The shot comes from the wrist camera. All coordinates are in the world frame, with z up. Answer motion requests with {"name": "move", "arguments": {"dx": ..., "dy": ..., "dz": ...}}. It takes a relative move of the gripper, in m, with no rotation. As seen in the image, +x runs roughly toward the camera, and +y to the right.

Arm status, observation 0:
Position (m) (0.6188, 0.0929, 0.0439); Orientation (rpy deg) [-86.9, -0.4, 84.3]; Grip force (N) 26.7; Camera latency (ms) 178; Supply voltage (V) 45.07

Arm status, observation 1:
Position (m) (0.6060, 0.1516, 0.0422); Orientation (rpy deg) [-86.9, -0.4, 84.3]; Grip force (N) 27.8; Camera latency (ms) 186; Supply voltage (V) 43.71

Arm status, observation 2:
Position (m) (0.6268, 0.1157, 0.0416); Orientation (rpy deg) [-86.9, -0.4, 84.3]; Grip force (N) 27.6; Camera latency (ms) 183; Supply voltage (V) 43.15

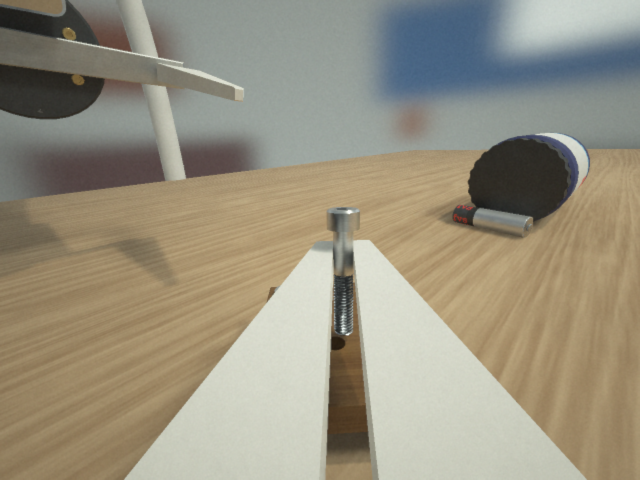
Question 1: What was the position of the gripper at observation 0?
(0.6188, 0.0929, 0.0439)
